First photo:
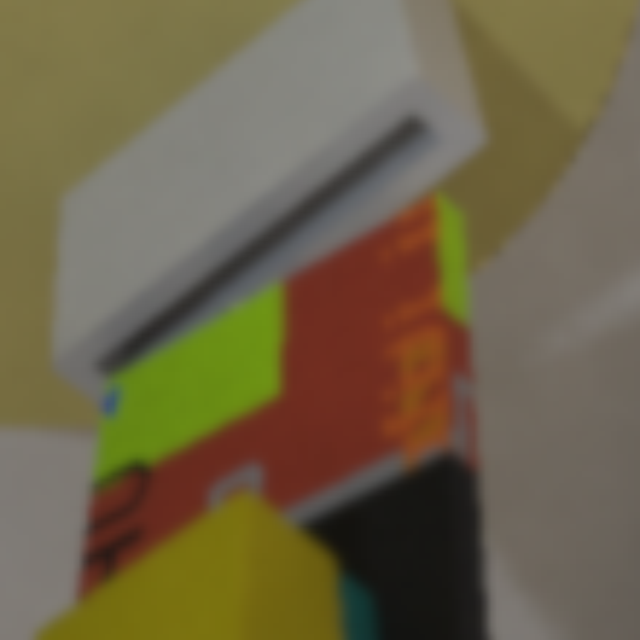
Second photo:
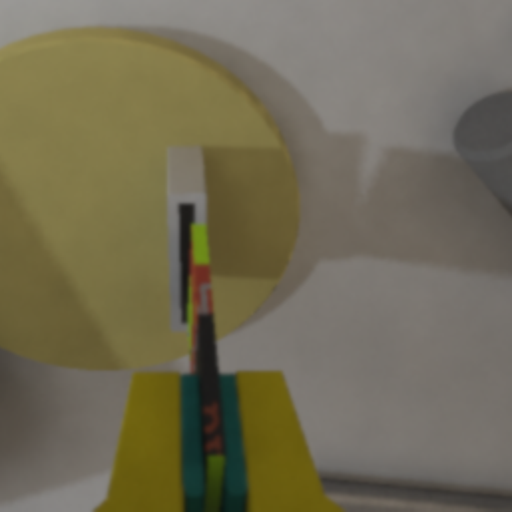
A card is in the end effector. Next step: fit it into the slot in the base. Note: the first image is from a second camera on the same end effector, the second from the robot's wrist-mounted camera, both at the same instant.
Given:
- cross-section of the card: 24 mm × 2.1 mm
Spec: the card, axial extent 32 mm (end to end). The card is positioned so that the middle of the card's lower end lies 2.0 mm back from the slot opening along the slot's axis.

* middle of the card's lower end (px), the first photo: (277, 298)
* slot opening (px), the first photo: (264, 255)
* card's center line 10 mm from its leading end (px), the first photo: (269, 462)
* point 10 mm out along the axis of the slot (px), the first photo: (276, 396)
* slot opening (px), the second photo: (187, 266)
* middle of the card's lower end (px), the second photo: (196, 276)
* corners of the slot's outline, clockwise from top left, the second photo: (178, 203), (195, 202), (196, 323), (181, 323)
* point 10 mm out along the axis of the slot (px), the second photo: (189, 314)
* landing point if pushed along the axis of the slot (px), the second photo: (195, 267)
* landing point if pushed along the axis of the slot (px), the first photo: (274, 272)

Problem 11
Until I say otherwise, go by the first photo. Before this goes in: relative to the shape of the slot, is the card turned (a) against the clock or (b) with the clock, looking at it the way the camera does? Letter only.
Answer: b

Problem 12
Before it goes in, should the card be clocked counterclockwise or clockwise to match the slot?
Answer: counterclockwise

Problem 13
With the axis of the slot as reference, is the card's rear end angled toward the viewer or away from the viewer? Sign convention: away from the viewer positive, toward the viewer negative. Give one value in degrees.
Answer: +6

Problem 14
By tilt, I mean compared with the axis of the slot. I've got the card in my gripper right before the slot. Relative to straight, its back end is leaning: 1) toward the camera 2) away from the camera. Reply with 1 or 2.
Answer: 2

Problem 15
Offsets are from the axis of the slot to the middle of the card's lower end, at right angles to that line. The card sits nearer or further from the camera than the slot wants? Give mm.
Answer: Further, 1.2 mm.

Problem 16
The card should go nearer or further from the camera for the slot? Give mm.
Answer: Nearer, 1.2 mm.

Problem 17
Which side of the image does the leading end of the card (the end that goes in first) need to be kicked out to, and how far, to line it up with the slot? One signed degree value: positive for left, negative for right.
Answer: 7°

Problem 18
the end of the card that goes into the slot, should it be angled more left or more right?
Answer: left
